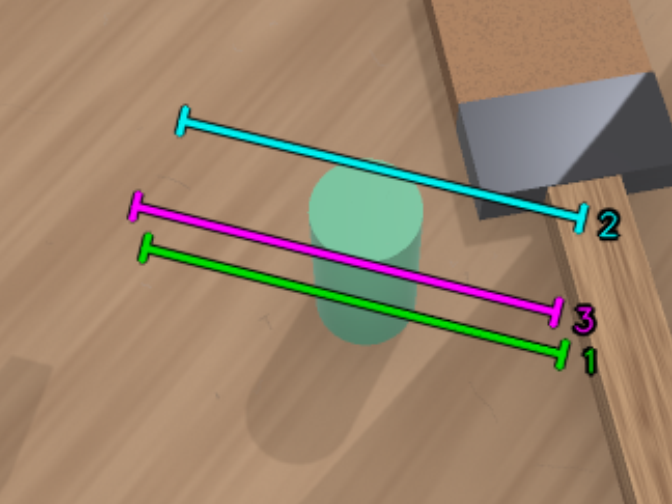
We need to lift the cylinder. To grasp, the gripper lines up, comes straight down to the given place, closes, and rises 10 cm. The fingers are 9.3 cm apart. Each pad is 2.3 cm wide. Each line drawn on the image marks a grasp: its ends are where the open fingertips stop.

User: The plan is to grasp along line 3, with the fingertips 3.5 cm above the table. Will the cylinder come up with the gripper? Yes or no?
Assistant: Yes
